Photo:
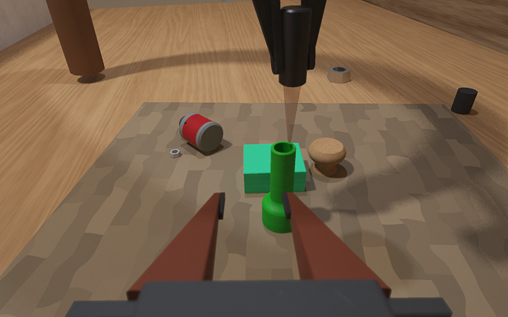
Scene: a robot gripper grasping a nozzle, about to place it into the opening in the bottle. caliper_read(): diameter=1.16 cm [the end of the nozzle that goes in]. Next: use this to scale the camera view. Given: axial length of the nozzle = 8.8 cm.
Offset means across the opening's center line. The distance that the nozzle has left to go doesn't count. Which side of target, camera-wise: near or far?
Far.

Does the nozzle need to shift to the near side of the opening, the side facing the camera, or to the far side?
near

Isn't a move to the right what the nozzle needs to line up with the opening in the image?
No

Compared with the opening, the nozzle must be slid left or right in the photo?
Left
